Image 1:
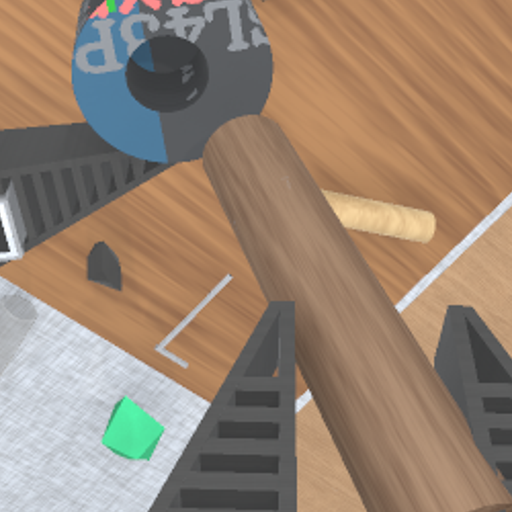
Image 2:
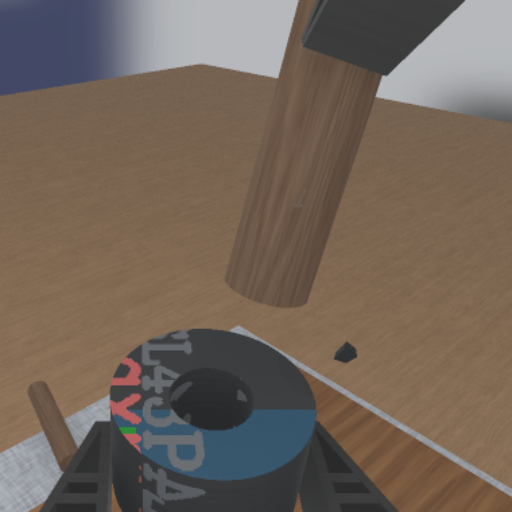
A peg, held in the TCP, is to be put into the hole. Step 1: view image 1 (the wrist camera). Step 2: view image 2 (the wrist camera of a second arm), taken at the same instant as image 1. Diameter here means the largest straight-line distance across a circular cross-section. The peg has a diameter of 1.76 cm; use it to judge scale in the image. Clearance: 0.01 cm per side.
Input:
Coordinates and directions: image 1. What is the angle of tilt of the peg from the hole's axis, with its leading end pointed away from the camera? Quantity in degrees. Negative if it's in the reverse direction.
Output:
-11
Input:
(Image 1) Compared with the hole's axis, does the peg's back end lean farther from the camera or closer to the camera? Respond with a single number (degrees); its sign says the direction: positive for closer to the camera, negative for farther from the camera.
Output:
-11
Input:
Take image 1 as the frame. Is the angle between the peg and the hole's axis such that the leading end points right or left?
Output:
Left
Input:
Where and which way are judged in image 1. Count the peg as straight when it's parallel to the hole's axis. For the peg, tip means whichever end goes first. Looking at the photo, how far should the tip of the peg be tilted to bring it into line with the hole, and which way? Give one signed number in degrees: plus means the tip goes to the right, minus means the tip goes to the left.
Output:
9°
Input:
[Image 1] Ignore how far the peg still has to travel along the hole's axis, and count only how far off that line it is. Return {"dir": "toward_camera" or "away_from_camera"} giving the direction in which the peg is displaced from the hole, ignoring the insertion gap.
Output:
{"dir": "away_from_camera"}
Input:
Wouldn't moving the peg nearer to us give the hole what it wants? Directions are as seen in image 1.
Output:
Yes
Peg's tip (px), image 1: [244, 151]
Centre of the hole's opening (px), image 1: [167, 74]
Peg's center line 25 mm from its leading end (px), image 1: [288, 231]
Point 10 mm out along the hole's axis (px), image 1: [169, 92]
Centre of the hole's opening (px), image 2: [211, 397]
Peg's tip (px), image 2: [265, 287]
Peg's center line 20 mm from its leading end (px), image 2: [292, 197]
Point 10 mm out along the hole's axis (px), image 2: [214, 361]
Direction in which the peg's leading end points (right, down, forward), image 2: [-0.18, 0.91, 0.38]
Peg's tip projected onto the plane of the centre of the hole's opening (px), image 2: [255, 356]
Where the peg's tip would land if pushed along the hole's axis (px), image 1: [233, 112]
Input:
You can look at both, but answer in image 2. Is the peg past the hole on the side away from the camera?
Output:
Yes
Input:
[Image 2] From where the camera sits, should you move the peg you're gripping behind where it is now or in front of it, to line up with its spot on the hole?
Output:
In front
